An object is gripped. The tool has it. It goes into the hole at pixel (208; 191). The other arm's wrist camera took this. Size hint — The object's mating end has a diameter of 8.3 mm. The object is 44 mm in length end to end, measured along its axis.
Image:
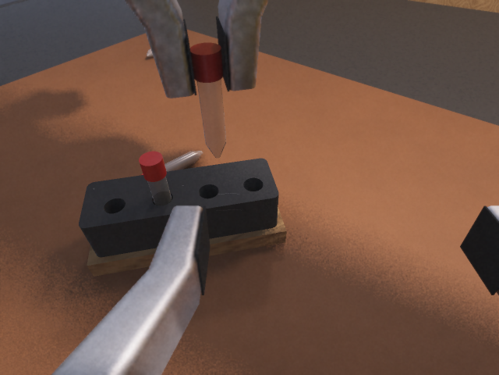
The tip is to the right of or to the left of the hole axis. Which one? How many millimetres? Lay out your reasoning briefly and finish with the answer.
Tip at (217, 156), hole at (208, 191)
Gap along the axis ≈ 28.2 mm
Pushed straight in, it lands at (222, 203)
Its miss has a component of 12.4 px to the right
Scale that way ≈ 2.09 px/mm
Offset = 12.4 / 2.09 = 5.9 mm
=> 5.9 mm right
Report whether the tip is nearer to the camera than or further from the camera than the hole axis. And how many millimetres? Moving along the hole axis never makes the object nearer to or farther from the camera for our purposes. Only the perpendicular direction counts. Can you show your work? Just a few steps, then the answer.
Tip at (217, 156), hole at (208, 191)
Gap along the axis ≈ 28.2 mm
Pushed straight in, it lands at (222, 203)
Its miss has a component of 13.9 px nearer to the camera
Scale that way ≈ 1.49 px/mm
Offset = 13.9 / 1.49 = 9.3 mm
=> 9.3 mm nearer
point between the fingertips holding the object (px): (209, 81)
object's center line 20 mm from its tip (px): (212, 114)
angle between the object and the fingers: 0°
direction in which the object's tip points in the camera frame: [0.02, 0.72, 0.70]
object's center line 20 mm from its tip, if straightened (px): (212, 114)
